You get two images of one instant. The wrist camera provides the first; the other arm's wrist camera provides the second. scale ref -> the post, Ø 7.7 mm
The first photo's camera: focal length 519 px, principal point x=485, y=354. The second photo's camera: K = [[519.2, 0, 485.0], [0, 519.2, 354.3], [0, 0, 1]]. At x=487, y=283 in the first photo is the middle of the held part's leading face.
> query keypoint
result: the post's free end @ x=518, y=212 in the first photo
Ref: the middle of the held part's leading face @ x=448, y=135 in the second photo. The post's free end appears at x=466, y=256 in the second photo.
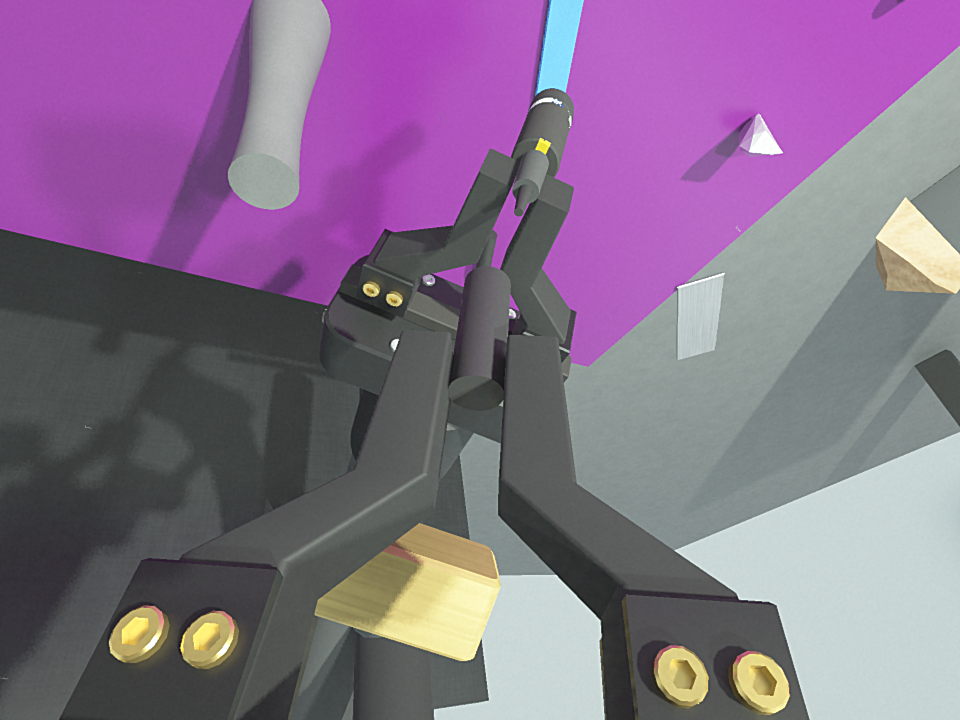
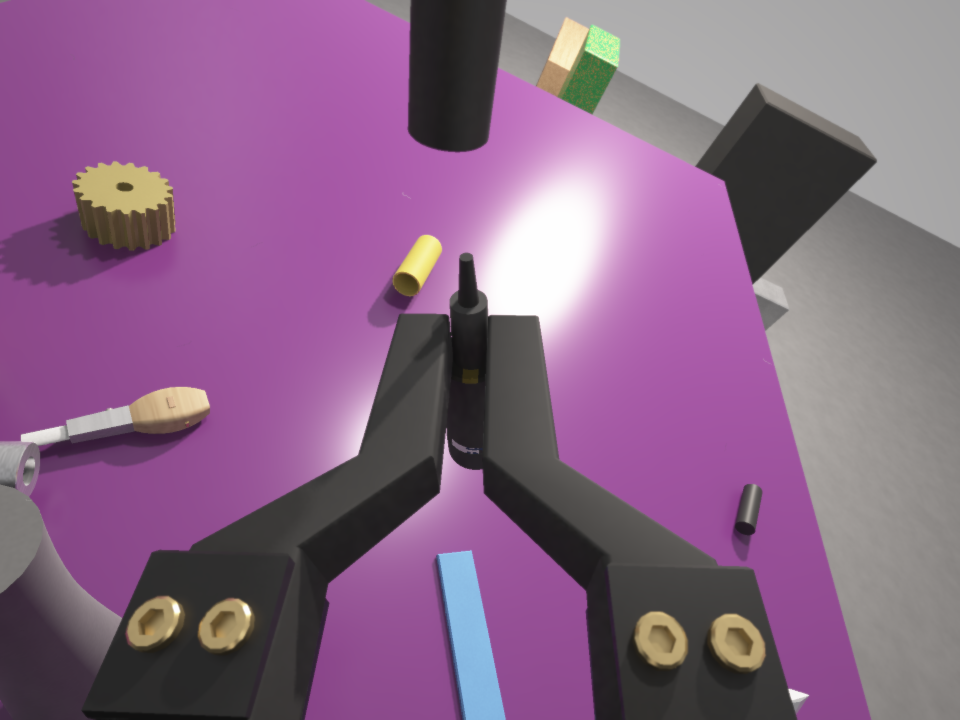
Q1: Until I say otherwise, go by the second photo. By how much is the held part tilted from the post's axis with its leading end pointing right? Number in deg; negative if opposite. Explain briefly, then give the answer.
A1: Leading end at x=448, y=135
10 mm back along its center line: x=455, y=47
If it were straight, that would be at x=442, y=48
The difference has a component of 12.8 px right
At about 8.86 px/mm, that's 12.8 / 8.86 = 1.4 mm
Its tail end leans asin(1.4 / 10) = 8° that way, so its leading end points left
So: -8

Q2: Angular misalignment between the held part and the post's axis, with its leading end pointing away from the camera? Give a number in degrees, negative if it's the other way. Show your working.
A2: If it were straight, the held part would be seen about 65° from end-on
It's seen about 67° from end-on
Its tail end leans 67 - 65 = 2° away from the camera, so its leading end points toward the camera
So: -2

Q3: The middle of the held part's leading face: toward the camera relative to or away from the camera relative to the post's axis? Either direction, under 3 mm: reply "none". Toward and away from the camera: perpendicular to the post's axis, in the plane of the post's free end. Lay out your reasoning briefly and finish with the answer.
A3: The second photo: leading end at x=448, y=135, post at x=466, y=256
The first photo: leading end at x=487, y=283, post at x=518, y=212
Let g be the gap along the axis, d the offset away from the second photo's camera, and s the offset to the right in the second photo
s ≈ -1.5 mm
In the second photo it looks 15.3 mm out along the axis: 0.79 g + 0.61 d + 0.01 s = 15.3
In the first photo it looks 16.5 mm out along the axis: 0.55 g - 0.83 d + 0.01 s = 16.5
Solving: g = 23.0 mm, d = -4.7 mm
So: toward

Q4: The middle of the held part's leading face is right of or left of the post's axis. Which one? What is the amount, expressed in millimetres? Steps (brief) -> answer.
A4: Leading end at x=448, y=135, post at x=466, y=256
Gap along the axis ≈ 22.9 mm
Pushed straight on, it lands at x=458, y=275
Its miss has a component of 9.1 px left
Scale that way ≈ 6.14 px/mm
Offset = 9.1 / 6.14 = 1.5 mm
So: left, 1.5 mm
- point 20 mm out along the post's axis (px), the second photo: x=459, y=139
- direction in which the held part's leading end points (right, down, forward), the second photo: [-0.13, 0.70, 0.71]
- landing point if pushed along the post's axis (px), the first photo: x=507, y=225

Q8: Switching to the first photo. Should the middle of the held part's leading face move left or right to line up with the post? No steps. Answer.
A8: right

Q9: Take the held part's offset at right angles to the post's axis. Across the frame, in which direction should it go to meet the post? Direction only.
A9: right
